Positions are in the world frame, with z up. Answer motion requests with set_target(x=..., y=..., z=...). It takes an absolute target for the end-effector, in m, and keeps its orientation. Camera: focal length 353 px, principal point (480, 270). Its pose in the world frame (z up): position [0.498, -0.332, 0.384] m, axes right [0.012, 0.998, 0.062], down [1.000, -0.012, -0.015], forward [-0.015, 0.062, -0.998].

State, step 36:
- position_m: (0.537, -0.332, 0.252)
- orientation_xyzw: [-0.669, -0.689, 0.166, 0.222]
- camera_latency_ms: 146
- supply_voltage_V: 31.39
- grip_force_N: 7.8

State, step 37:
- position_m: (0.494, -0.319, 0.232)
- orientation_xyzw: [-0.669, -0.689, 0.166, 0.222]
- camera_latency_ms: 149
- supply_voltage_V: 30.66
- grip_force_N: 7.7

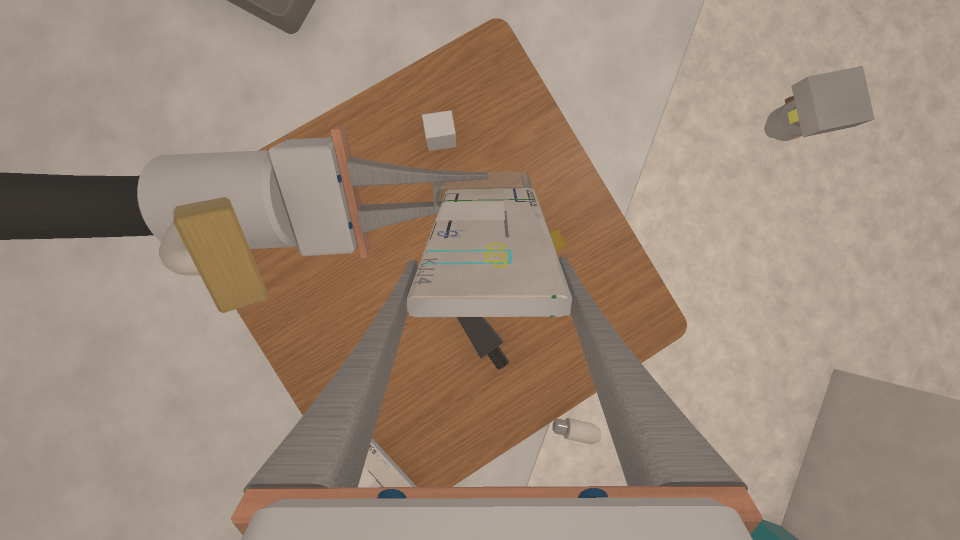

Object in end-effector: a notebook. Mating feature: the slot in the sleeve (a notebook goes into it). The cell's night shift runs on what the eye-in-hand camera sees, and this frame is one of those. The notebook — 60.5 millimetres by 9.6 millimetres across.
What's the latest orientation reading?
[-0.669, -0.689, 0.166, 0.222]

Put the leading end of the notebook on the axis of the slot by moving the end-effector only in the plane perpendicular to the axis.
set_target(x=0.496, y=-0.324, z=0.230)
